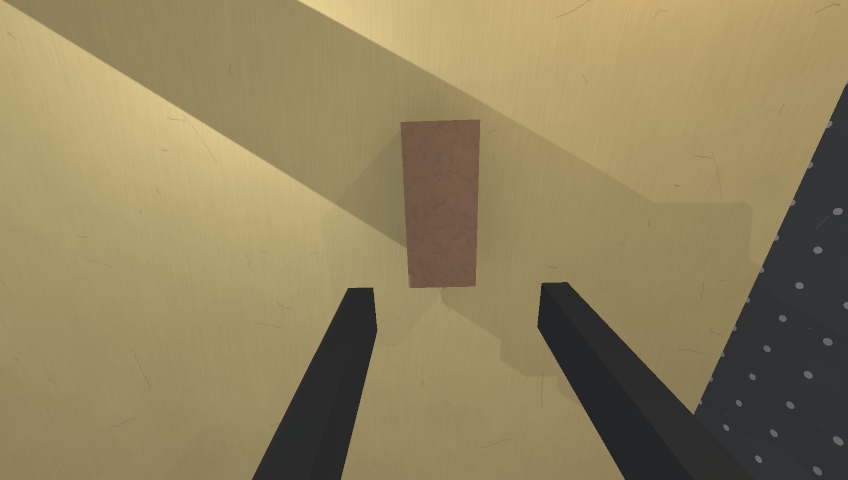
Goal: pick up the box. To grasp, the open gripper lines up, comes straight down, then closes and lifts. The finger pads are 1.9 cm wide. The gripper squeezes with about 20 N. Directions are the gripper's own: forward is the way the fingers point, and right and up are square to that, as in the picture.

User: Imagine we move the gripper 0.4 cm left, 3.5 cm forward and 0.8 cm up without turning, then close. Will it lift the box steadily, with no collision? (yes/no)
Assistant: no
